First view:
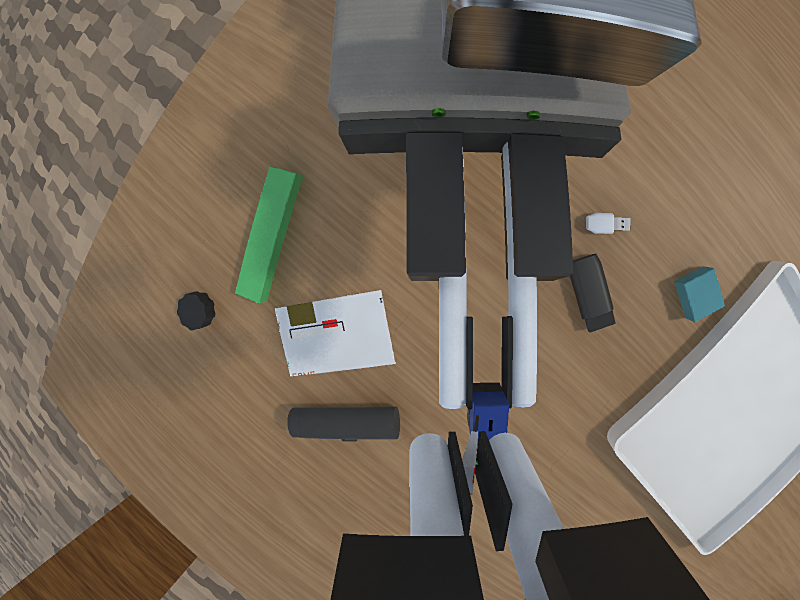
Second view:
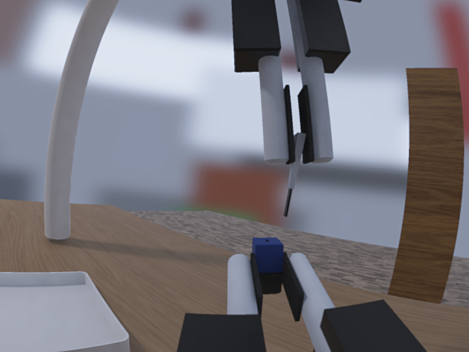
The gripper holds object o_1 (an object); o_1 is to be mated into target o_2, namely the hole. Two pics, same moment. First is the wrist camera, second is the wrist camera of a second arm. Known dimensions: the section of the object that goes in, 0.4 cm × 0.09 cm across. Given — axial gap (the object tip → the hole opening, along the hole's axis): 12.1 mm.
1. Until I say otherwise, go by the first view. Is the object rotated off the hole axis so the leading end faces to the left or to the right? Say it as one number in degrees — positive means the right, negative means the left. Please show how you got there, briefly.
Leading end at (477, 420)
30 mm back along its center line: (468, 469)
If it were straight, that would be at (489, 471)
The difference has a component of 20.0 px to the left
At about 4.03 px/mm, that's 20.0 / 4.03 = 5.0 mm
Its tail end leans asin(5.0 / 30) = 10° that way, so its leading end points to the right
Answer: 10

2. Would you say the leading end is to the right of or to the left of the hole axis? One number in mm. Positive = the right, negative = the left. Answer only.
-3.8

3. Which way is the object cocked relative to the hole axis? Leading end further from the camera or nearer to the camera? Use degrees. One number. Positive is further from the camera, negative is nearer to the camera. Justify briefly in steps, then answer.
Leading end at (477, 420)
30 mm back along its center line: (468, 469)
If it were straight, that would be at (489, 471)
The difference has a component of 6.3 px nearer to the camera
At about 3.3 px/mm, that's 6.3 / 3.3 = 1.9 mm
Its tail end leans asin(1.9 / 30) = 4° that way, so its leading end points further from the camera
Answer: 4

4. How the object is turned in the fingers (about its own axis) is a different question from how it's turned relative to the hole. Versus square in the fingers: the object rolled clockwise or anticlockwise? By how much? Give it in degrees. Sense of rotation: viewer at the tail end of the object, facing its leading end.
0°

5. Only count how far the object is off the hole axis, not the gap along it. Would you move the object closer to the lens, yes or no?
No
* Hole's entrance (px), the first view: (490, 425)
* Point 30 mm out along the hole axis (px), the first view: (504, 471)
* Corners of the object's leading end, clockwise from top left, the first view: (476, 414), (479, 415), (478, 426), (475, 426)
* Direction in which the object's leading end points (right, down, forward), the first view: [0.23, -0.15, 0.96]
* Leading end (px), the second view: (285, 216)
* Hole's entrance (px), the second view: (267, 240)
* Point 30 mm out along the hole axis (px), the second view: (268, 174)
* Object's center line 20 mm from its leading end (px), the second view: (294, 169)
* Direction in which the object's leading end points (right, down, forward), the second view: [-0.19, 0.98, -0.03]
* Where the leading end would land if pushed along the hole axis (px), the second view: (284, 244)
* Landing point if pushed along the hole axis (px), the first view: (473, 405)
